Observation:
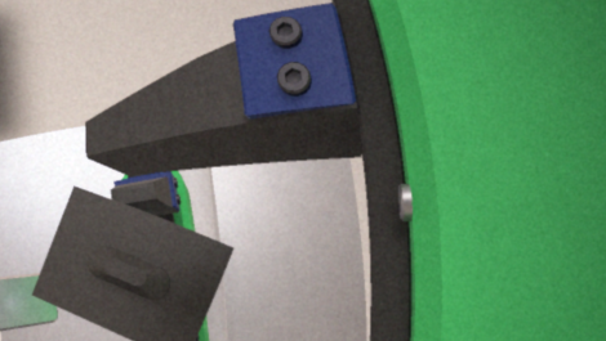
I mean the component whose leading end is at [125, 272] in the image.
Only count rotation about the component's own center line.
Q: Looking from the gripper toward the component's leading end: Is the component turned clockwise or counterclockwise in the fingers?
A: counterclockwise

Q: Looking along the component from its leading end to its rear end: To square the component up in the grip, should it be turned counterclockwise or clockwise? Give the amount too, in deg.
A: 30° counterclockwise

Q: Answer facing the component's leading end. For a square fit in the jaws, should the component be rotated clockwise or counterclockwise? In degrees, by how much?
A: 30° counterclockwise
